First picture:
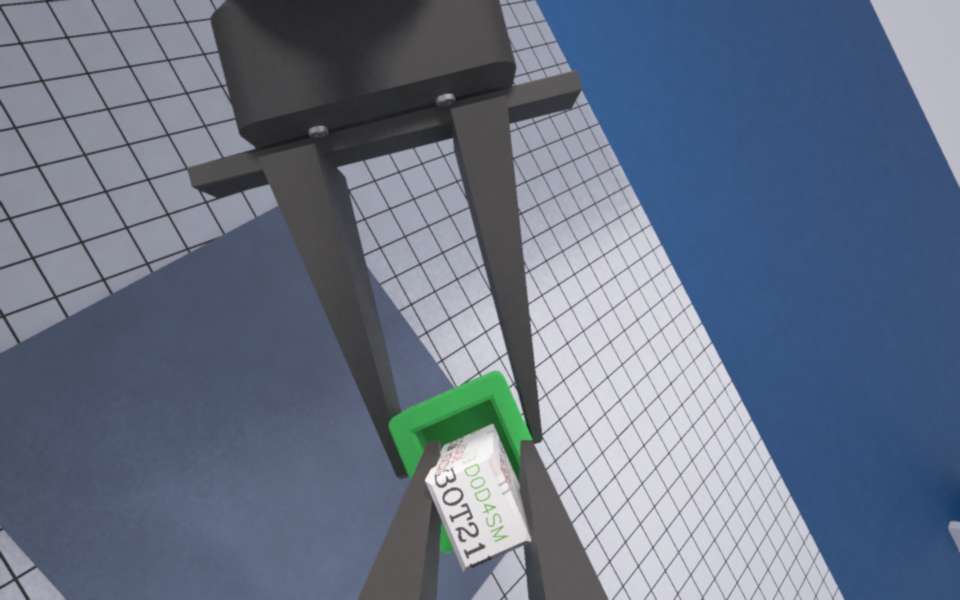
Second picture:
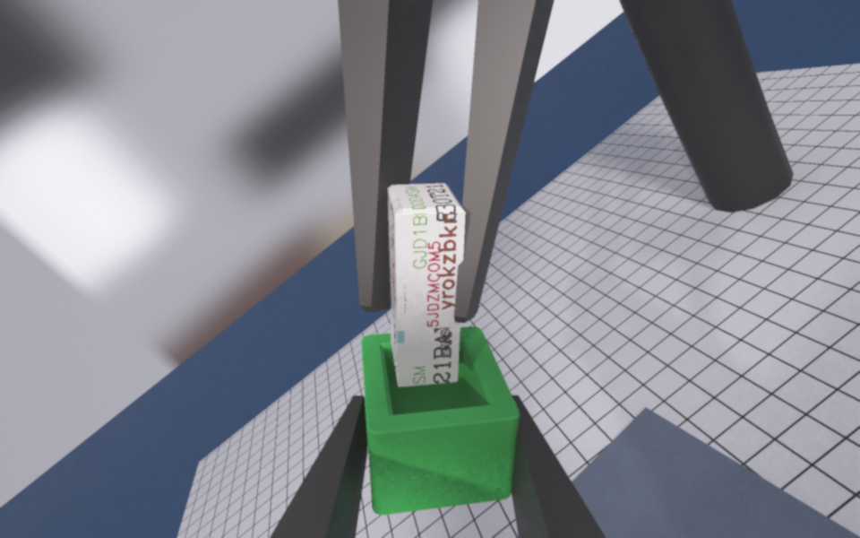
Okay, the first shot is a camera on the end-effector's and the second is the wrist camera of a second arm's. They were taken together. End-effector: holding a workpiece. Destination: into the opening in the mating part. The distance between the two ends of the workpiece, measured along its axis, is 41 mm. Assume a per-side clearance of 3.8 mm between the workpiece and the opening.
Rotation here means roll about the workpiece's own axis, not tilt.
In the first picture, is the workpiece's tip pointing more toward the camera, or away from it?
away
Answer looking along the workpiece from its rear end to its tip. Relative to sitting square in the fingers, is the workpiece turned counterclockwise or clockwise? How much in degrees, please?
23° counterclockwise
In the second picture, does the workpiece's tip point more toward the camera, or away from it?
away
